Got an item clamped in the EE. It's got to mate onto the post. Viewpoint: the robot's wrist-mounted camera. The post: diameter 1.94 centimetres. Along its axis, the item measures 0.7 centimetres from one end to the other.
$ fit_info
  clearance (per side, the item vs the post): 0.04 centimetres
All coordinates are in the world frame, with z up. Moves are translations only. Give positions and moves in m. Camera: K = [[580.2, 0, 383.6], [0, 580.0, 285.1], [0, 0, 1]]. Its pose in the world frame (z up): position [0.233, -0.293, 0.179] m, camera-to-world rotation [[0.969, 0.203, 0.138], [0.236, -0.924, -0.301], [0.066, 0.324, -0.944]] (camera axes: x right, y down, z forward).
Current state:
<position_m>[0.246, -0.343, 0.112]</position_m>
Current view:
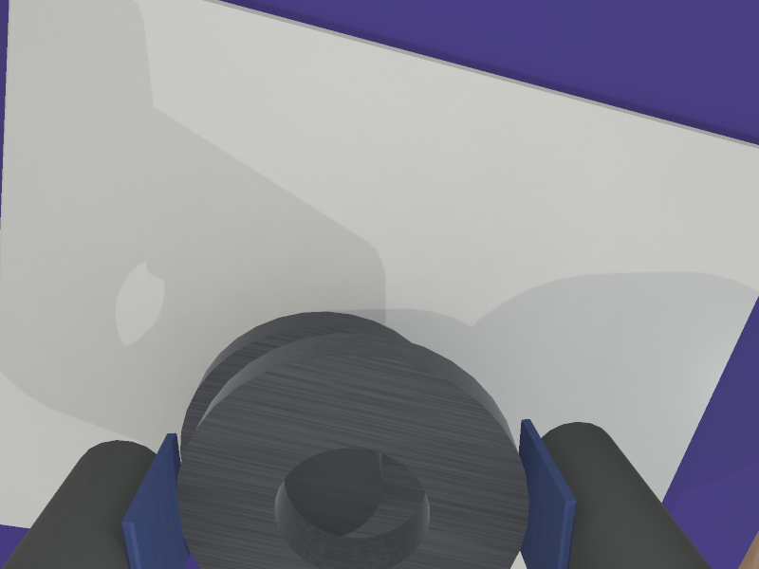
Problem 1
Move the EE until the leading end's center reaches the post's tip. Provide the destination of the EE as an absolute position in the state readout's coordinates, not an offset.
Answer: [0.242, -0.349, 0.107]
